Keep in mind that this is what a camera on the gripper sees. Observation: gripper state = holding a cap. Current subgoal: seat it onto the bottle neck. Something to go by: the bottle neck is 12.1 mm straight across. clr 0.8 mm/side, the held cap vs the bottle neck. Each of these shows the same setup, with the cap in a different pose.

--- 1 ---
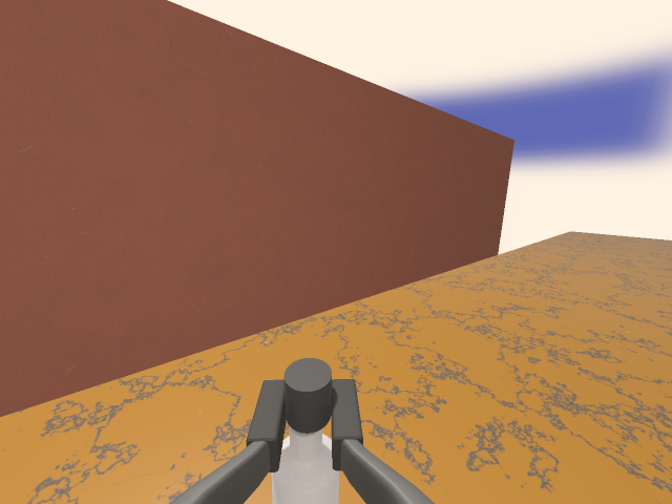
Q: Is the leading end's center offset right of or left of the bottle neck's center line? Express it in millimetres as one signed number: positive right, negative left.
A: 1.0

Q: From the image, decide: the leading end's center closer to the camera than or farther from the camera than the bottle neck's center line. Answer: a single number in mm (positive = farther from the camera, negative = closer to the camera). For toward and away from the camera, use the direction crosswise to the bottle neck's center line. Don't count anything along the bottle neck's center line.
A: -1.1

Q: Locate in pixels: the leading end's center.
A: [308, 413]

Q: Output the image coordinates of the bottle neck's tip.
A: [305, 422]

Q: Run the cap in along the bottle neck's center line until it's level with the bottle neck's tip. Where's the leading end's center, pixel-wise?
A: [308, 425]

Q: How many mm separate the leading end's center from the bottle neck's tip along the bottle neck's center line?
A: 5.0 mm

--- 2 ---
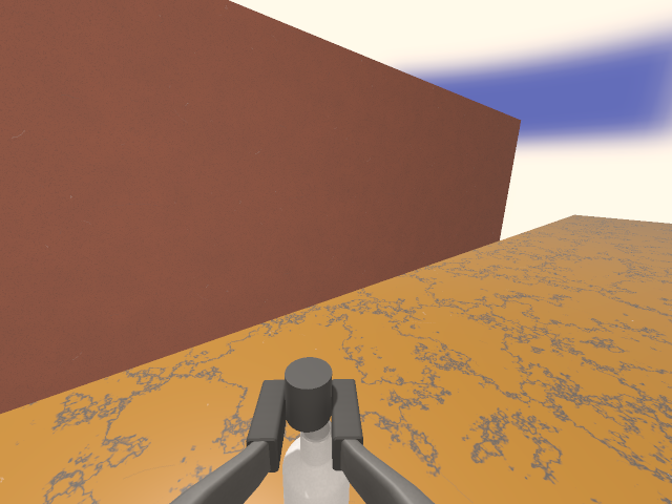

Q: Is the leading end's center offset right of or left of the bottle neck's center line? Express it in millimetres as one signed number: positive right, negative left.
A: -2.8

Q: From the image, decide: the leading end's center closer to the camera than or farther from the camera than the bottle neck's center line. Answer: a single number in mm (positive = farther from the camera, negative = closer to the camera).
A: 0.4

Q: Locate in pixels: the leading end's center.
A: [308, 413]

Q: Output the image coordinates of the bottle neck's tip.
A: [316, 428]

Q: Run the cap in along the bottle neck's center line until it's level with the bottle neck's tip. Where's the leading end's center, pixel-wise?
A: [308, 427]

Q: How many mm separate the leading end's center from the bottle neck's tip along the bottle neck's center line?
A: 6.6 mm

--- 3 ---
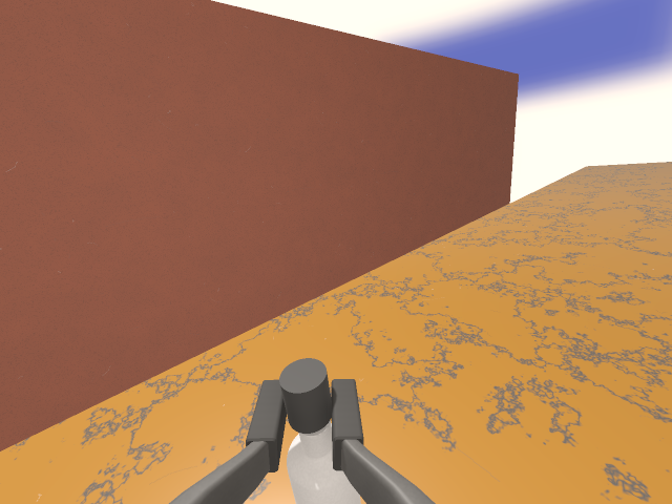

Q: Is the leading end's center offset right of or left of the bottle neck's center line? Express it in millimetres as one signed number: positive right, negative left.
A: -0.5

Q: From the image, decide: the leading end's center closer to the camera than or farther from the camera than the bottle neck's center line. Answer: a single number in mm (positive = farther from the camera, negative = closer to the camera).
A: 0.3

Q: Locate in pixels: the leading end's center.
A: [310, 413]

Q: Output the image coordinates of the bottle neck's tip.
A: [313, 421]

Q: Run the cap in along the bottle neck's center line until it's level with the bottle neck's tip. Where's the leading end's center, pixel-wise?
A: [312, 420]

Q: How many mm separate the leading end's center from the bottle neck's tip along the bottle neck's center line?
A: 3.5 mm

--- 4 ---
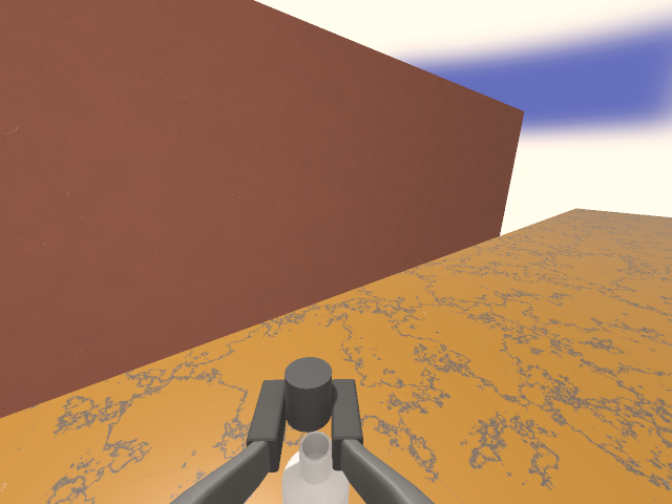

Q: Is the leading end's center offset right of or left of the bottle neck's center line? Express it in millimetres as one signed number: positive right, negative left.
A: -2.4

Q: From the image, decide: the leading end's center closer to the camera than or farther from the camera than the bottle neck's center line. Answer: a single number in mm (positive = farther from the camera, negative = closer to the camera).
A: 2.6

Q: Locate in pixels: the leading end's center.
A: [308, 413]

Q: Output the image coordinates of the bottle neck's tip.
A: [315, 445]

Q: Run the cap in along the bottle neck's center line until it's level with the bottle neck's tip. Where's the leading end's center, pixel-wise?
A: [309, 439]

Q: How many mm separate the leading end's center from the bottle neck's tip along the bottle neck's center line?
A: 12.6 mm

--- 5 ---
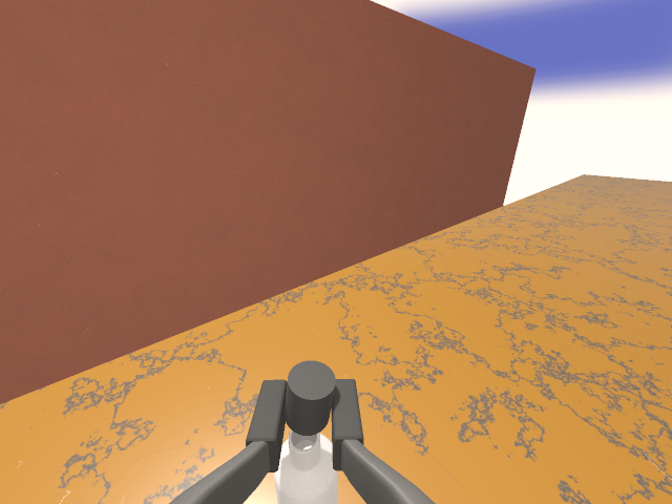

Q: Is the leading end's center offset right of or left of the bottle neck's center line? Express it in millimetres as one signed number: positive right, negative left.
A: 1.6

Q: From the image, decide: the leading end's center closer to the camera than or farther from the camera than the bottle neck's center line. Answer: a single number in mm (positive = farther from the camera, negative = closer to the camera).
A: 0.4

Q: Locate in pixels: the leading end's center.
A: [307, 413]

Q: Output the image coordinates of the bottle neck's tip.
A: [304, 436]

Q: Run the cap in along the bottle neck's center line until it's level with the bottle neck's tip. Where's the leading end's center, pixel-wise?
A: [308, 434]

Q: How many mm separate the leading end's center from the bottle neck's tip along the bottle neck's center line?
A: 11.4 mm

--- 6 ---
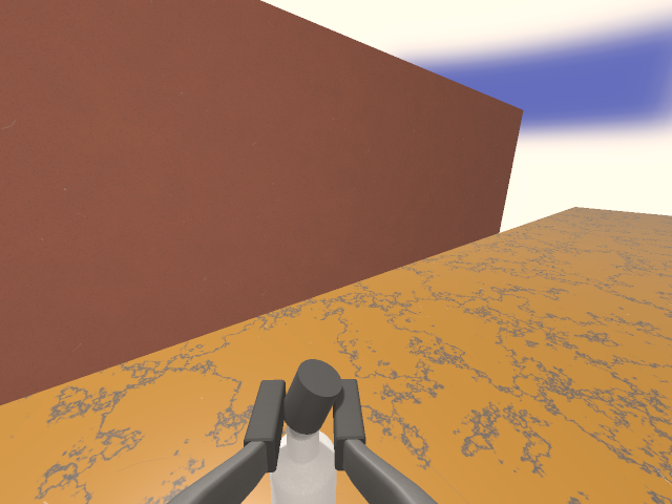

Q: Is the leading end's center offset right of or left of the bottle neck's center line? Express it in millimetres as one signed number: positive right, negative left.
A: 0.0

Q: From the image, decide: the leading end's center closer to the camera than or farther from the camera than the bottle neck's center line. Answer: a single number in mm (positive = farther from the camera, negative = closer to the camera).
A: 0.2

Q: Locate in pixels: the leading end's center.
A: [302, 413]

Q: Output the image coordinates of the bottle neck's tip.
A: [302, 425]

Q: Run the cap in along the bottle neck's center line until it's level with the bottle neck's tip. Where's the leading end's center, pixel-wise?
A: [302, 425]

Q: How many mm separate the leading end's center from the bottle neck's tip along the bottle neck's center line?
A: 5.8 mm
